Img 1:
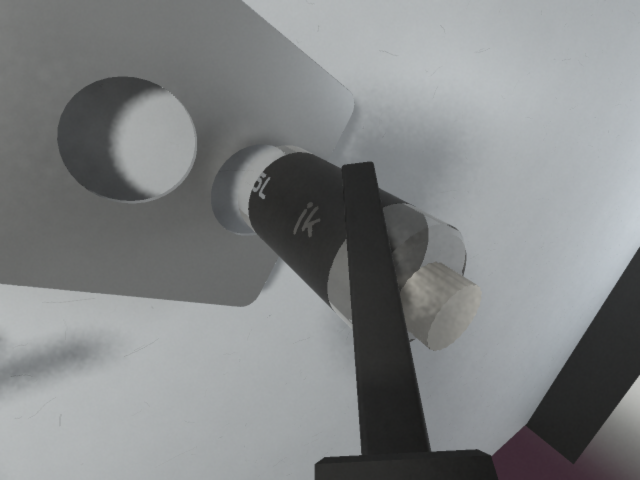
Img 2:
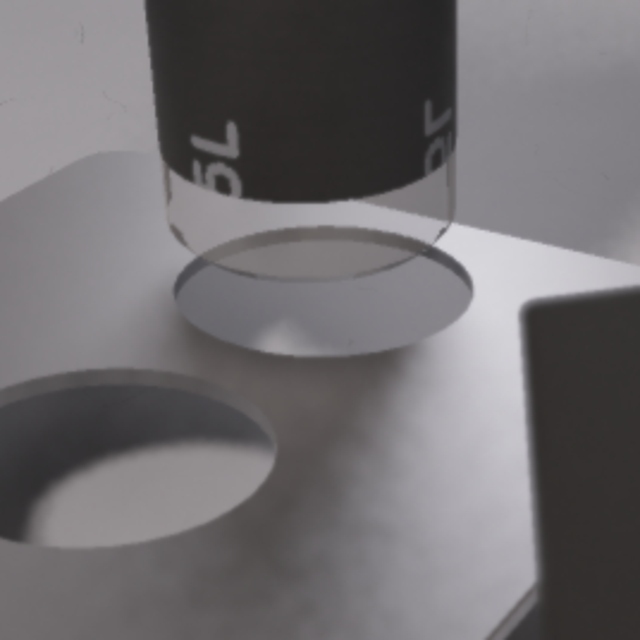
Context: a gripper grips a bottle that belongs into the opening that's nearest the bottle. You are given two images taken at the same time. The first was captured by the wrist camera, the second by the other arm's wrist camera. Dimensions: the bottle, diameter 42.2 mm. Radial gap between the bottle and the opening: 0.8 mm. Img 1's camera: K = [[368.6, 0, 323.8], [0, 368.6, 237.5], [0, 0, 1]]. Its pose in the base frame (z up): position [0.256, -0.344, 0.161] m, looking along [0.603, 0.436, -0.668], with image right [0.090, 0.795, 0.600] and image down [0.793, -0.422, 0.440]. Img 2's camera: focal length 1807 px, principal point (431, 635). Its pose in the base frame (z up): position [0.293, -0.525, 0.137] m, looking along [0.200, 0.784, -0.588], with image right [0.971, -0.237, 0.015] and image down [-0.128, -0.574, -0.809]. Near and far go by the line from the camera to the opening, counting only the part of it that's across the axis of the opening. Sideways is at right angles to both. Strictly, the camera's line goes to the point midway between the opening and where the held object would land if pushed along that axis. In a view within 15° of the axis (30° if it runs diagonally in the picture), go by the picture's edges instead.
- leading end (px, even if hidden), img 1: (280, 190)
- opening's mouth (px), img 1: (257, 192)
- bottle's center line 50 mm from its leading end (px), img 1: (347, 239)
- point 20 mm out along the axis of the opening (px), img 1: (280, 209)
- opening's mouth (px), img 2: (324, 286)
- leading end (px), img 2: (312, 221)
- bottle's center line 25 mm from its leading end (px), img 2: (304, 53)
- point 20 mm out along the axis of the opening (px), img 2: (321, 153)
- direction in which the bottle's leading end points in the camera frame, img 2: [0.00, 0.78, 0.63]
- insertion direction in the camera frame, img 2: [-0.01, 0.81, 0.59]
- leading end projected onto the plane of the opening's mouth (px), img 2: (313, 263)
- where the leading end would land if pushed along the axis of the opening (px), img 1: (272, 185)
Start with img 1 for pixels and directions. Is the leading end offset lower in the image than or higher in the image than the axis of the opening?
higher
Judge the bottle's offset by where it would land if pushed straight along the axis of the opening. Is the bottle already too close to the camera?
No
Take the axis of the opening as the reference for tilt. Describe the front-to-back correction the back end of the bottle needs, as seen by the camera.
Leaning away from the camera
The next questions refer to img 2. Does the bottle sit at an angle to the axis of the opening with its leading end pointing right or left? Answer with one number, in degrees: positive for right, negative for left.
1
